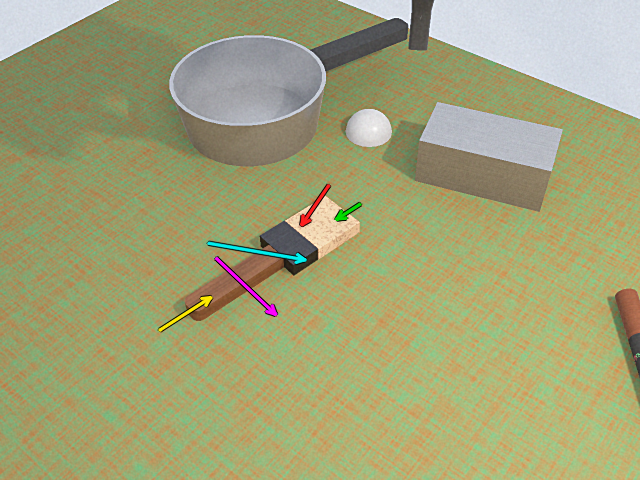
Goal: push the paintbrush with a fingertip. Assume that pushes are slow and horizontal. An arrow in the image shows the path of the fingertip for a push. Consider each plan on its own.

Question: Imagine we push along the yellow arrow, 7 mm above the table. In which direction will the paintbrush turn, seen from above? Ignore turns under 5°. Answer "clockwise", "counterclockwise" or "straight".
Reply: straight

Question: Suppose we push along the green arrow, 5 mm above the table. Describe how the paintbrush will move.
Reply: It slides along with almost no turn.
